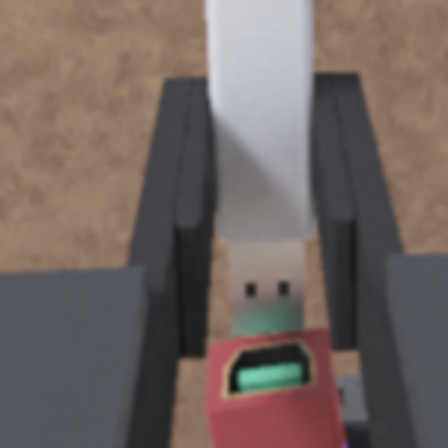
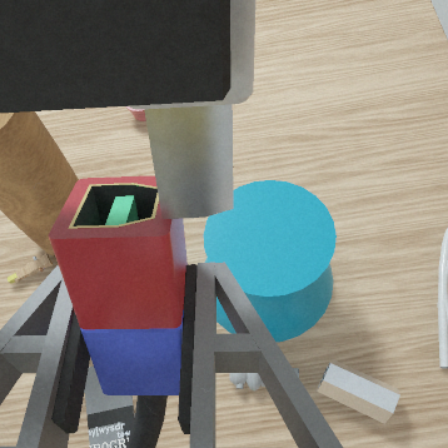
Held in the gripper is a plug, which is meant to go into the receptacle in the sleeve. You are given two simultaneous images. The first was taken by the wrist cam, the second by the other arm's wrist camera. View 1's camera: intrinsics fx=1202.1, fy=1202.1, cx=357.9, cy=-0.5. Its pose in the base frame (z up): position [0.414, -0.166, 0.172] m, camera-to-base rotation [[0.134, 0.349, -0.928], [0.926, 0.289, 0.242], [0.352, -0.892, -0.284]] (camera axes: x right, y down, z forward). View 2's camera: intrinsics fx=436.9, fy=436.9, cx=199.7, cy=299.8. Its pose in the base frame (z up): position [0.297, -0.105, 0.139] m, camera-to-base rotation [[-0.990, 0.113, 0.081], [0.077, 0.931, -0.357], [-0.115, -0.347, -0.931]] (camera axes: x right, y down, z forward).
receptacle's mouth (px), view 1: (269, 367)
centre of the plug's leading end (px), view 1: (268, 317)
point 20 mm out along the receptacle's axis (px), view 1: (240, 196)
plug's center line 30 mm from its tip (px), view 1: (261, 65)
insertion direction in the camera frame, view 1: [0.12, 0.95, 0.29]
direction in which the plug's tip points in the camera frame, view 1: [0.00, 0.96, 0.28]
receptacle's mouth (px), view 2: (118, 203)
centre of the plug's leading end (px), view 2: (198, 196)
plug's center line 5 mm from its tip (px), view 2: (195, 154)
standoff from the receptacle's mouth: 1 mm
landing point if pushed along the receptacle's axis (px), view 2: (199, 201)
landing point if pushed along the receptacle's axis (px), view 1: (269, 322)
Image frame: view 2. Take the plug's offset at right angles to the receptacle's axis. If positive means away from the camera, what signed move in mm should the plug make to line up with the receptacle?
+2 mm
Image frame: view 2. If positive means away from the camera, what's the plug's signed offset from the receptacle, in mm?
-2 mm
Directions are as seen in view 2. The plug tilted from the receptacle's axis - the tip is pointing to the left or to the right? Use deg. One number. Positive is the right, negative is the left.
1
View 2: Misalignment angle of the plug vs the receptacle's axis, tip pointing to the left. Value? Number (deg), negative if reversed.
-1
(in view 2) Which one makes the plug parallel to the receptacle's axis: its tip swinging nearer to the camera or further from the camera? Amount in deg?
nearer, 7°
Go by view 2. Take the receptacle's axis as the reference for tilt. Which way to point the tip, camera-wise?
Toward the camera.
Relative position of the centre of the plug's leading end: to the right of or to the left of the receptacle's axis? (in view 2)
right
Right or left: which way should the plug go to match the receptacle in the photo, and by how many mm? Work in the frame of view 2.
Left, 9 mm
